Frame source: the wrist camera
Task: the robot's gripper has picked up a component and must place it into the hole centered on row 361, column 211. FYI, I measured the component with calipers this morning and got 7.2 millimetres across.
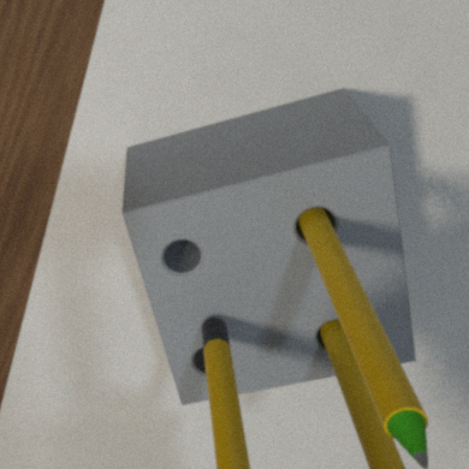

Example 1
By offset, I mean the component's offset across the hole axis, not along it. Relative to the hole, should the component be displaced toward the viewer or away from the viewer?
Away from the viewer
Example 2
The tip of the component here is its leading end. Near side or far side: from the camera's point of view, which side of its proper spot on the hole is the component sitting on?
Near side
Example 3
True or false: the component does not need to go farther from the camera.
False
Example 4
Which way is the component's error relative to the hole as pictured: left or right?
Right
